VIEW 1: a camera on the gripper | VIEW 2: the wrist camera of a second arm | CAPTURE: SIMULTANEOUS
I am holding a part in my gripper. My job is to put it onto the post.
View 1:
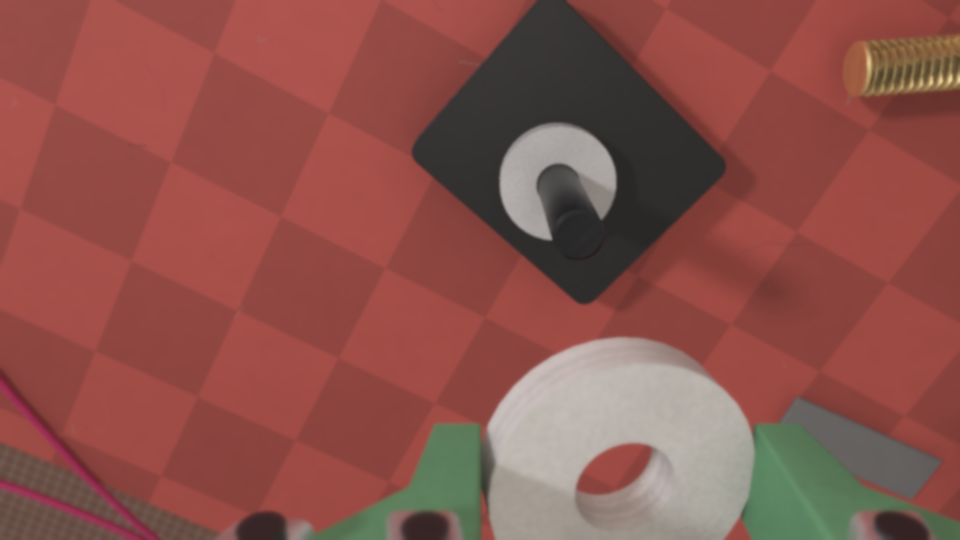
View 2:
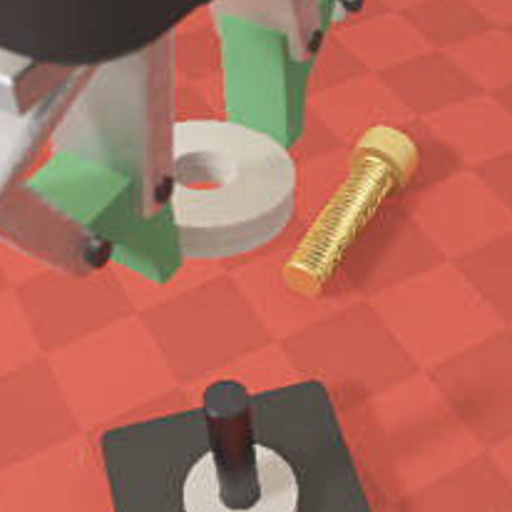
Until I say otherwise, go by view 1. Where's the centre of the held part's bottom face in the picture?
(606, 454)

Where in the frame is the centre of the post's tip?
(578, 236)

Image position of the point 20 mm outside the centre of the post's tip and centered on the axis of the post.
(591, 265)

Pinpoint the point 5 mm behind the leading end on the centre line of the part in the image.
(619, 477)

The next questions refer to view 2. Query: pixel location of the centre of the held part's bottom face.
(202, 201)

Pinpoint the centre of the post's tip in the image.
(225, 396)

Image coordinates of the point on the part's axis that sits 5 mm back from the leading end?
(202, 179)

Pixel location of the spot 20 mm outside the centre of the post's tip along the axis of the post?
(217, 348)

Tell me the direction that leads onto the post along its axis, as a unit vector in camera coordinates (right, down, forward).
[0.01, 0.61, 0.79]

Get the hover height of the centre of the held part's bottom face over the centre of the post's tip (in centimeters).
7.58

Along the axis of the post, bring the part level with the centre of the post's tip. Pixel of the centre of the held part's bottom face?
(234, 422)

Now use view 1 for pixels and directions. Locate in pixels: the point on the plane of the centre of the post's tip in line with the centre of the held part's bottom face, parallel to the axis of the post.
(554, 262)

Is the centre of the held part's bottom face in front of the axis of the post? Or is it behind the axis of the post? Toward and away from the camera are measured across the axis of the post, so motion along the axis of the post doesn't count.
Behind

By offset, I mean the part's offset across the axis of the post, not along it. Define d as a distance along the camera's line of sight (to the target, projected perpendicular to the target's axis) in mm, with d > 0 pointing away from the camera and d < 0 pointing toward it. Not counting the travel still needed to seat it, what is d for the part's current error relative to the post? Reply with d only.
4.1

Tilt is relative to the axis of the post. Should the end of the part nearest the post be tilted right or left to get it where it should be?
right

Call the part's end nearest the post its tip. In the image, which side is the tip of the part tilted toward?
Left

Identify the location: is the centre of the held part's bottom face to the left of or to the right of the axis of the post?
Left

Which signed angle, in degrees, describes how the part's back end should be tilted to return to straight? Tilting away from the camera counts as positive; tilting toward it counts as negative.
-3°

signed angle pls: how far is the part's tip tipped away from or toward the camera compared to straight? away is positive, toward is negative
-3°

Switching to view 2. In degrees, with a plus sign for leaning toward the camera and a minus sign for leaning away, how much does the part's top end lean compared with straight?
-7°
